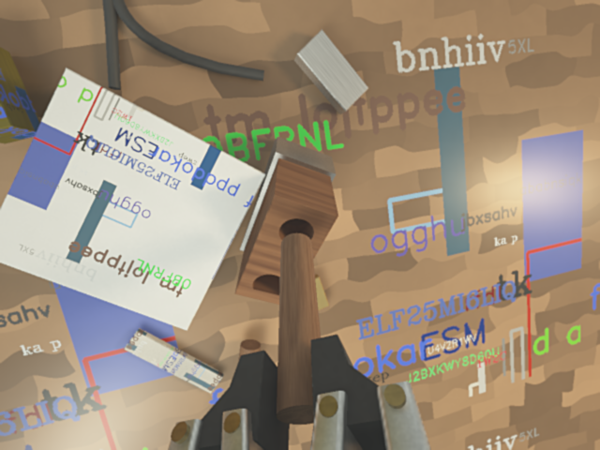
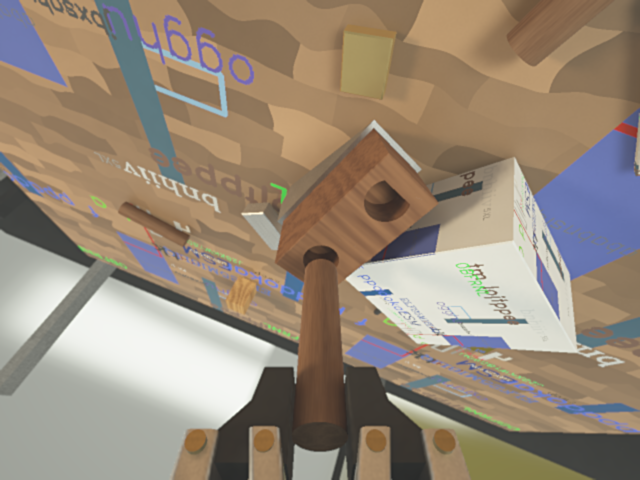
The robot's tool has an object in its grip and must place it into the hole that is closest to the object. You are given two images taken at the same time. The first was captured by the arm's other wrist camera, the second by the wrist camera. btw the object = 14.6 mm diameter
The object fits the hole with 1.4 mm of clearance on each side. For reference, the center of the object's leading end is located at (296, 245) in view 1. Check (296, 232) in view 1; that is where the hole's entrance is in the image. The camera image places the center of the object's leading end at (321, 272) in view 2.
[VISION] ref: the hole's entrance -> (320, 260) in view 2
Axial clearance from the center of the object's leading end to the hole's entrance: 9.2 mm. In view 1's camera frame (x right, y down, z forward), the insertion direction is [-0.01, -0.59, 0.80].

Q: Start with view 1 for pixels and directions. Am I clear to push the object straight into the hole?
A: Yes. It's lined up and straight, so push it straight in.
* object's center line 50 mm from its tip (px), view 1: (299, 345)
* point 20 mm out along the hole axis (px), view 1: (296, 260)
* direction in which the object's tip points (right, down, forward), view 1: [-0.03, -0.62, 0.78]
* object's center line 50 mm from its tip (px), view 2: (320, 367)
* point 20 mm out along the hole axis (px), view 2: (320, 288)
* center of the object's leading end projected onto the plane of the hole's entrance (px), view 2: (321, 260)
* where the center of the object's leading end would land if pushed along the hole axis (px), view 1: (296, 232)
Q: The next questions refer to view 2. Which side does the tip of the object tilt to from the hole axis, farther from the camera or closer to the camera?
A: farther
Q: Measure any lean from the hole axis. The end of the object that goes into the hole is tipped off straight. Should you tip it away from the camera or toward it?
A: toward
